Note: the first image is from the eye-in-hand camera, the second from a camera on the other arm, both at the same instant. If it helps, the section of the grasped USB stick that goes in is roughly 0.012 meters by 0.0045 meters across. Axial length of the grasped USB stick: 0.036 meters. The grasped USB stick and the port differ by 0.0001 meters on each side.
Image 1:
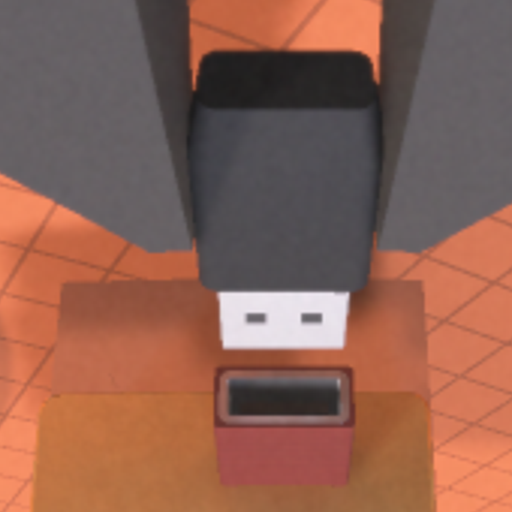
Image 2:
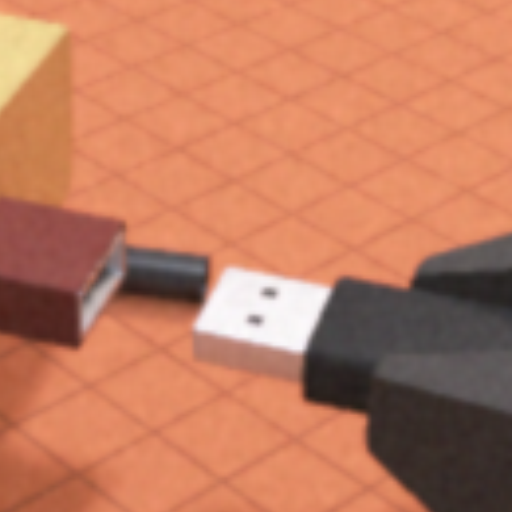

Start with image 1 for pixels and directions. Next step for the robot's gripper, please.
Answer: Move the grasped USB stick 1.0 mm towards the camera. Then guide it straight in.
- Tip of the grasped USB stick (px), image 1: (283, 330)
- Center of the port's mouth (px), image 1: (284, 396)
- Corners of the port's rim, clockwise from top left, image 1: (227, 377), (340, 377), (341, 416), (227, 416)
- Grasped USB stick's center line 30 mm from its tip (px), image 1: (285, 130)
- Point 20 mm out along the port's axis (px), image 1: (284, 293)
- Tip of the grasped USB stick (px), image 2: (209, 313)
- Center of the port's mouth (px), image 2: (102, 284)
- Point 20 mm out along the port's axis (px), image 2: (283, 321)
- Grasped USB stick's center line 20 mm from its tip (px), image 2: (395, 352)
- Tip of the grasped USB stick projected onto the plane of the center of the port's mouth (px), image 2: (102, 291)
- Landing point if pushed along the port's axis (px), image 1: (283, 388)

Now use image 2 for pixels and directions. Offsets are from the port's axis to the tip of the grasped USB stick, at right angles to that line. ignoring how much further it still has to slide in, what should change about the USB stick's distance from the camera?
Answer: make it closer

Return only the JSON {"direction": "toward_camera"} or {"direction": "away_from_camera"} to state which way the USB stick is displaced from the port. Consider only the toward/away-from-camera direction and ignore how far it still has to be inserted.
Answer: {"direction": "away_from_camera"}
